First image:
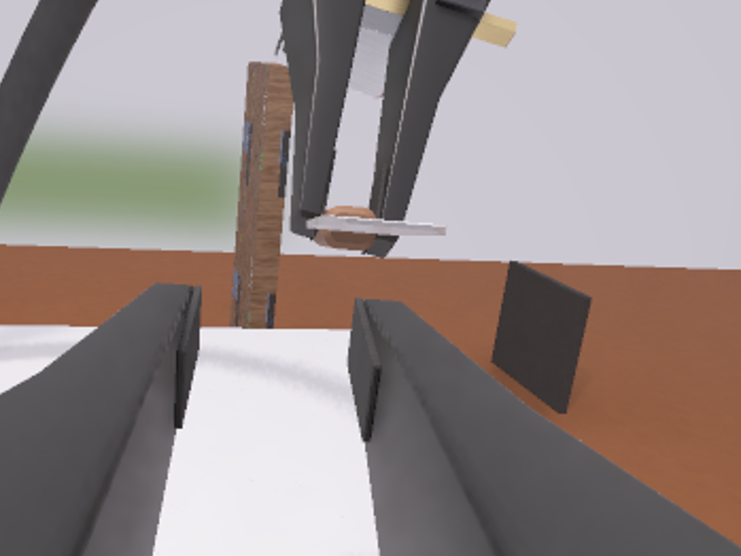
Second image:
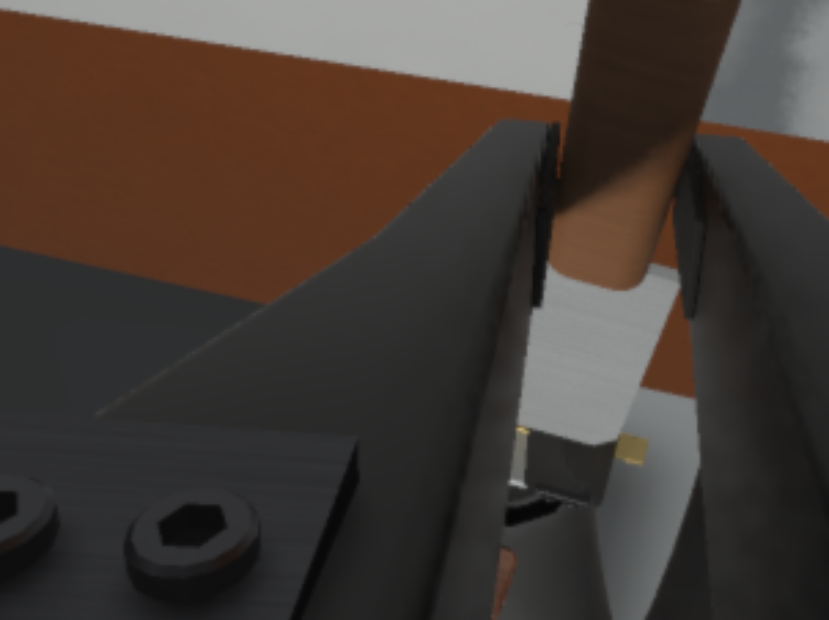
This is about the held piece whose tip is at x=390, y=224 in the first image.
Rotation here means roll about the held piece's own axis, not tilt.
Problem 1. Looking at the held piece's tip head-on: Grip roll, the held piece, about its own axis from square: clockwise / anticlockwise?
anticlockwise
